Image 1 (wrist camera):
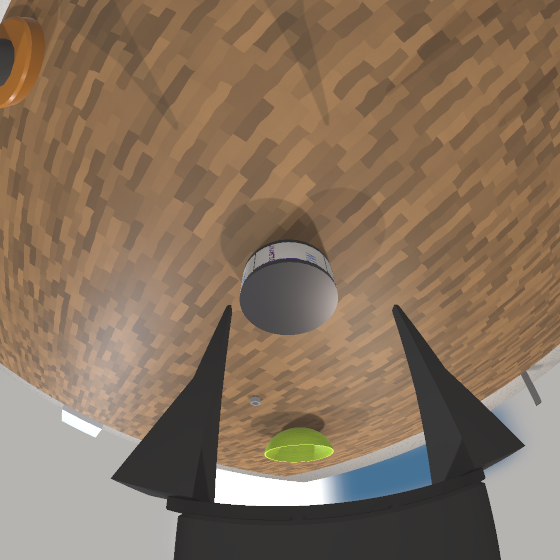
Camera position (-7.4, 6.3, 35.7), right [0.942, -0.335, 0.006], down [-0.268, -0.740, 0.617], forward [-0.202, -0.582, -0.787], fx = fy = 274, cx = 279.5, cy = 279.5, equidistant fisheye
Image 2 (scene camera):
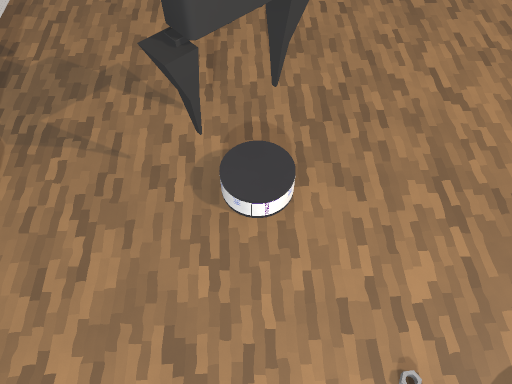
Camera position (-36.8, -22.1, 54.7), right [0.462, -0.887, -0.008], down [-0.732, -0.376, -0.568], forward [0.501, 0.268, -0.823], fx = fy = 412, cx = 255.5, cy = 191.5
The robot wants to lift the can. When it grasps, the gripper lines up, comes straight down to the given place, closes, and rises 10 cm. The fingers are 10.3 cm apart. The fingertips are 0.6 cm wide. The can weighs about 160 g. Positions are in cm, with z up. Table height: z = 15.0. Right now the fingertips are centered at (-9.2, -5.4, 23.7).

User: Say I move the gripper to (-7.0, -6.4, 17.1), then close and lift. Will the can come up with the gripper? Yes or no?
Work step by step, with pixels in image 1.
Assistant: Open fingertips: (271, 252) and (392, 255)
Their height above the table: 2.1 cm
Way in: a finger hits the can at (271, 264).
Answer: No

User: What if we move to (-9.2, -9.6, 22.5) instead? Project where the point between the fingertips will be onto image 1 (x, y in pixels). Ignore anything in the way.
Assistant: (327, 335)

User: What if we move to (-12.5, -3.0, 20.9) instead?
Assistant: (253, 267)

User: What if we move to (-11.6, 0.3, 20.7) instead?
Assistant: (245, 219)

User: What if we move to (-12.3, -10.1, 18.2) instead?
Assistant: (288, 309)

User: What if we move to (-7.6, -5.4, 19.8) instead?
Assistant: (330, 265)

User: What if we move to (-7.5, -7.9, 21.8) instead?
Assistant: (344, 307)

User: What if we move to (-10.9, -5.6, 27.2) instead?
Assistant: (292, 364)

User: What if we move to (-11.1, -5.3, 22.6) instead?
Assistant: (285, 302)
